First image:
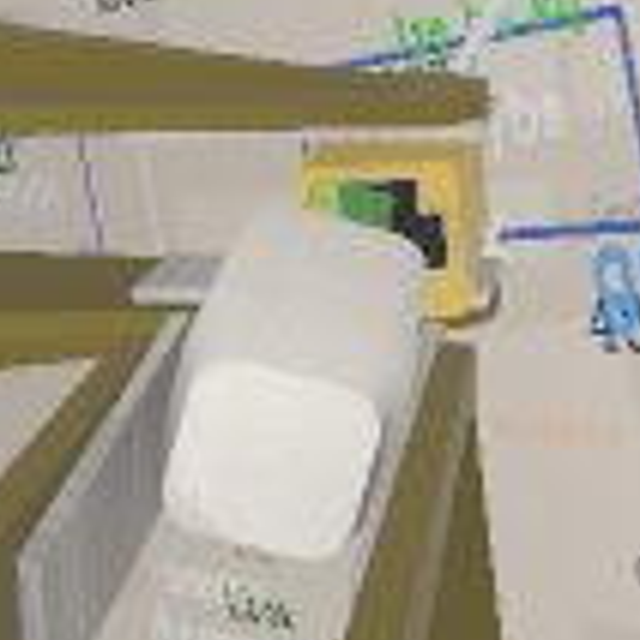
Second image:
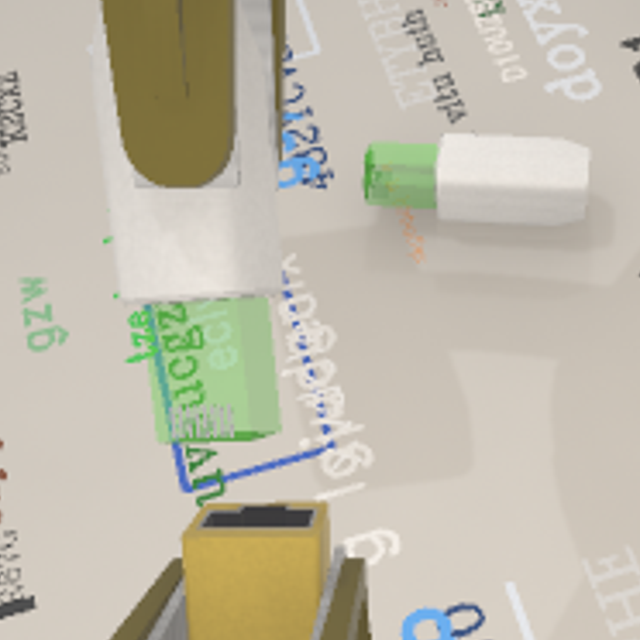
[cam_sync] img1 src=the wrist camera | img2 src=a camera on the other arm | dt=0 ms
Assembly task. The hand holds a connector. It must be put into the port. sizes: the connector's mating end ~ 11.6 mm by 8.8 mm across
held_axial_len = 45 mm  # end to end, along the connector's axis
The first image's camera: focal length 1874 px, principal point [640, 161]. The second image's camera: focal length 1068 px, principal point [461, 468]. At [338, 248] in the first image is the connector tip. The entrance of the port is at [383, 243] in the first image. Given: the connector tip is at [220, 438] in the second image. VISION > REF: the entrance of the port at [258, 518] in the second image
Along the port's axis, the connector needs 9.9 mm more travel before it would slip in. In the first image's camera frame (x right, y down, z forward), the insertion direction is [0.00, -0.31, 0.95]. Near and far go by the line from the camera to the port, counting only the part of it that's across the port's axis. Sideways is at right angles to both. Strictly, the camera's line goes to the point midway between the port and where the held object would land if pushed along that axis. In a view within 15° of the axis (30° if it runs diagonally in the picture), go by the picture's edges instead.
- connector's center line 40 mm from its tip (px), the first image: [282, 427]
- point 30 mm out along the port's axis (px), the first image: [328, 385]
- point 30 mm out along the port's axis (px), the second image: [246, 250]
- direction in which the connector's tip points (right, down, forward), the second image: [0.07, 0.98, 0.16]
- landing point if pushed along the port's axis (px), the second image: [225, 524]
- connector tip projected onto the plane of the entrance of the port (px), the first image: [355, 208]

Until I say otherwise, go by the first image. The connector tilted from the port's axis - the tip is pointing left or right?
left

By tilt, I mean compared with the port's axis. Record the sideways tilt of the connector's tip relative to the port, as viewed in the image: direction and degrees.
Left, 2°

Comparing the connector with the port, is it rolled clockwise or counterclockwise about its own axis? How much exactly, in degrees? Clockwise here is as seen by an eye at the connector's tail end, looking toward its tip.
clockwise, 21°

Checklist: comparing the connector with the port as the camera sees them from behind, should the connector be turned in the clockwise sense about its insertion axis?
No

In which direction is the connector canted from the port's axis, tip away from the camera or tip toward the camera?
away

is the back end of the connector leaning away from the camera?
no

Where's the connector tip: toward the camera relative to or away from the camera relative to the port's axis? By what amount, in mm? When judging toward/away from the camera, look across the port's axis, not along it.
toward, 2 mm

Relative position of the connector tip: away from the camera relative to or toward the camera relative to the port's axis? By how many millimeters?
toward, 2 mm

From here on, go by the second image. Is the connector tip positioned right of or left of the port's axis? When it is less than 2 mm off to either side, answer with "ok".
left
